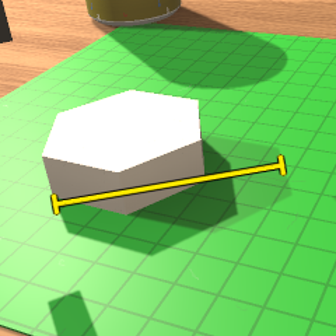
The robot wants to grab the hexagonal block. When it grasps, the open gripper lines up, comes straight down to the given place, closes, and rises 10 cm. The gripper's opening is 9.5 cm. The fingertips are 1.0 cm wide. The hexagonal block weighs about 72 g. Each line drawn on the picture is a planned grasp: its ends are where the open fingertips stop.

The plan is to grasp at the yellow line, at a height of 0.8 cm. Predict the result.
A finger catches its edge, and pushes it aside.
